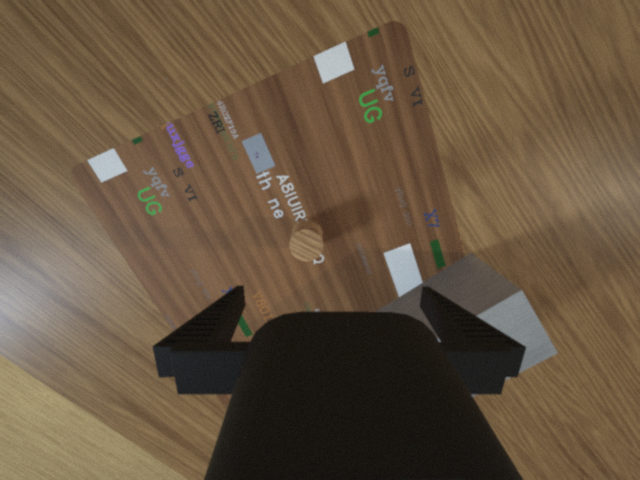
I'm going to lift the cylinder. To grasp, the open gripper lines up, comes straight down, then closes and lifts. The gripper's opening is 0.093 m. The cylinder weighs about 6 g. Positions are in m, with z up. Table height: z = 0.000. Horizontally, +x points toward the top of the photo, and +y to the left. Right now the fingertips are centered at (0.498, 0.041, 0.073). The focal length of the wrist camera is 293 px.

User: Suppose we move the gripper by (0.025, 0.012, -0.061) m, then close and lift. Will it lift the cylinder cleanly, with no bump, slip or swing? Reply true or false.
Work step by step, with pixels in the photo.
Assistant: Open fingertips: (244, 219) and (378, 220)
Their height above the table: 0.012 m
Way in: clear.
The fingers overlap it by 0.012 m from their tips.
They meet a corner or a slope.
That's too steep for friction to hold.
Answer: false

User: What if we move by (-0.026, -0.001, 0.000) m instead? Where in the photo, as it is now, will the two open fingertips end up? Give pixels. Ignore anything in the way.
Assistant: (249, 337) and (416, 338)

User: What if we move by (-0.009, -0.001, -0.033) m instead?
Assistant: (259, 281) and (403, 282)

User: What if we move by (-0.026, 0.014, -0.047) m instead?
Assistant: (243, 294) and (375, 295)
